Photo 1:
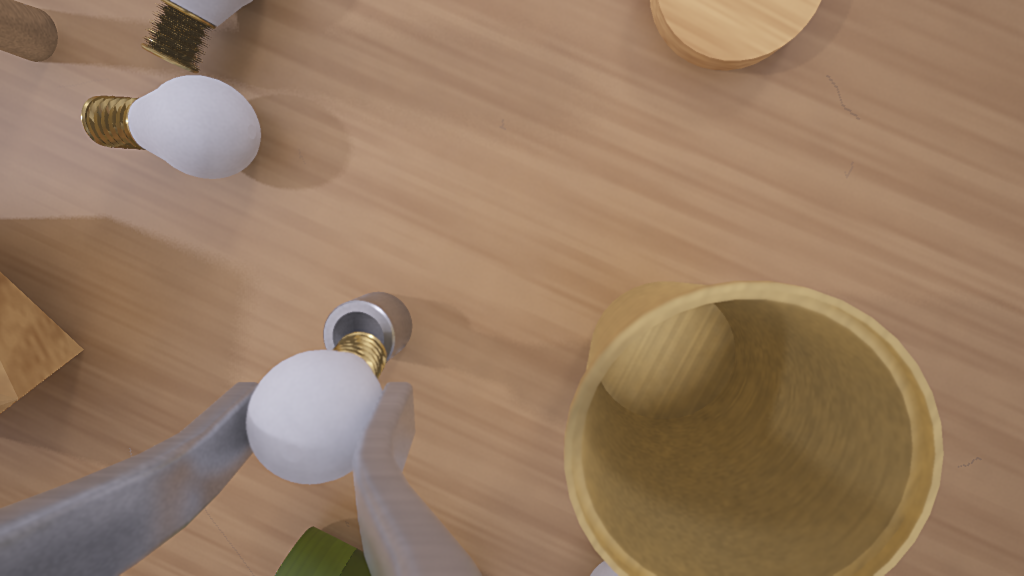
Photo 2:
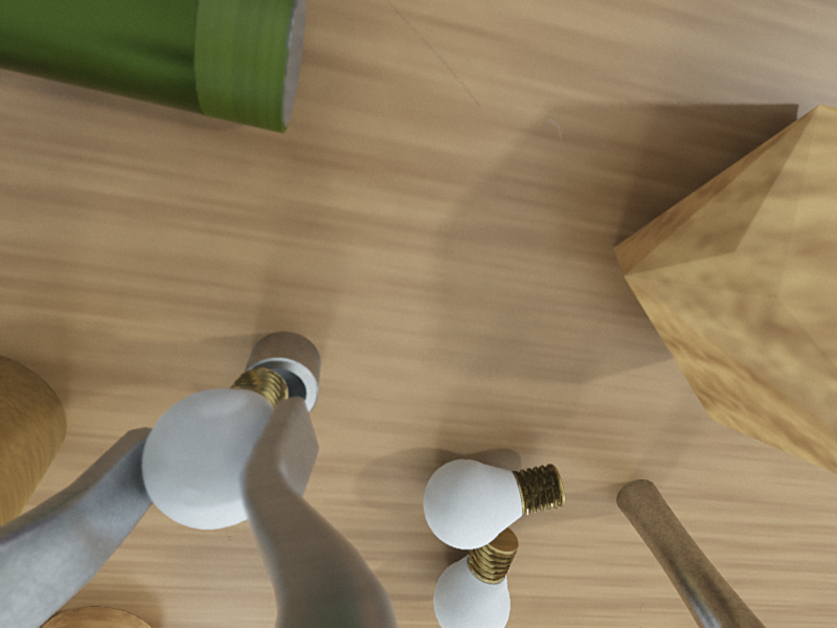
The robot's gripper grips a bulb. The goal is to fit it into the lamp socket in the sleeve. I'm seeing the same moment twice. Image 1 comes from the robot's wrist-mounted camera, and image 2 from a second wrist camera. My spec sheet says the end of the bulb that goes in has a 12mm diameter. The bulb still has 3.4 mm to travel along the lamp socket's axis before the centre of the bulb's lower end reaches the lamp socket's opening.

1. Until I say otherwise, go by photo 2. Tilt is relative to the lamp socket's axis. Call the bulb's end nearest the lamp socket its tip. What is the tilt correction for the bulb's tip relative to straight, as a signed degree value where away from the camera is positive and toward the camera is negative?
-4°
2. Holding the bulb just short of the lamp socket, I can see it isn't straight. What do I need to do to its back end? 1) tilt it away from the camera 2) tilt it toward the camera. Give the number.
1
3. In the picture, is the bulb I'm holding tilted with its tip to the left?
No
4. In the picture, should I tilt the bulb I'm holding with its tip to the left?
Yes
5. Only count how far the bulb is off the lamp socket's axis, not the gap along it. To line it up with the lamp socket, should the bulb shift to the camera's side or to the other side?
the other side
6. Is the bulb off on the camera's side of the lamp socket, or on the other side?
the camera's side
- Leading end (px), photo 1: [361, 355]
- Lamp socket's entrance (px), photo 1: [358, 337]
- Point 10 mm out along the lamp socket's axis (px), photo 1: [339, 348]
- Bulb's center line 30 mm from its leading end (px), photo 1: [310, 427]
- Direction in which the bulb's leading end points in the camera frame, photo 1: [0.00, -0.28, 0.96]
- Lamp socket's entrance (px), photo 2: [278, 393]
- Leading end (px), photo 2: [262, 391]
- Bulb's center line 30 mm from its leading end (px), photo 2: [209, 469]
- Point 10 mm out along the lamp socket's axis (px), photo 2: [272, 418]
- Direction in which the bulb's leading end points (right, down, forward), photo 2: [0.00, -0.28, 0.96]
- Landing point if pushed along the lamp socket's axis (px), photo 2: [264, 383]
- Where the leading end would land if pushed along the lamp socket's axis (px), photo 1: [367, 351]
